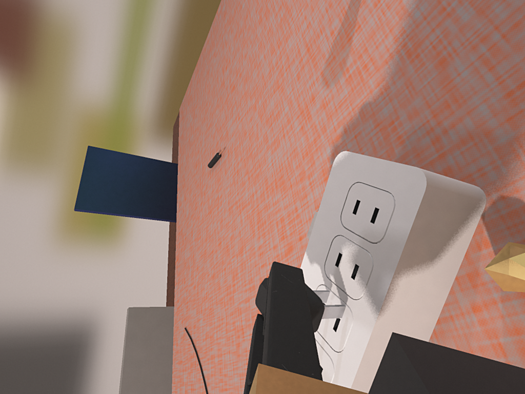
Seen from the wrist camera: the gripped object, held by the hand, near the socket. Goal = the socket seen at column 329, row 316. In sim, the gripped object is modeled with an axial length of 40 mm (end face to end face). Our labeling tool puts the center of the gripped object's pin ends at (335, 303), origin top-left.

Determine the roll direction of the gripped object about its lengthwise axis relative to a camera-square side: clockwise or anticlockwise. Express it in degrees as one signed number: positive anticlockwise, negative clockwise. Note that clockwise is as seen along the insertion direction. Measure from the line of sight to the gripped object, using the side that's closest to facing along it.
-33.9
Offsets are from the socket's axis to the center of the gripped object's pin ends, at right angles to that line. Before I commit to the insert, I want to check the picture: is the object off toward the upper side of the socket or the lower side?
It's off toward the upper side in the picture.
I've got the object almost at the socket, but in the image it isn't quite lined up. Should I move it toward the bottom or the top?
bottom
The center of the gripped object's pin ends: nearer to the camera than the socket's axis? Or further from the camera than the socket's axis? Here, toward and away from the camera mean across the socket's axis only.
nearer
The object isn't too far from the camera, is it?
No, it isn't.
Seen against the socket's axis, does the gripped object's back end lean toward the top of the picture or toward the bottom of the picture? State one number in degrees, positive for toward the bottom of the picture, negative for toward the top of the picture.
0.2
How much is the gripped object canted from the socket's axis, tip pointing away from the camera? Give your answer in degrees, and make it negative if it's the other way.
-0.1
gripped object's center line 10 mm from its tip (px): (319, 304)
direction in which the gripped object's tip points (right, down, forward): [0.87, 0.15, 0.47]
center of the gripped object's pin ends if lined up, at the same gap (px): (325, 316)
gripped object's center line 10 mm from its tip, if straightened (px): (319, 303)
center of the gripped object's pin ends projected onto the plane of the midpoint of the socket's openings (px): (339, 303)
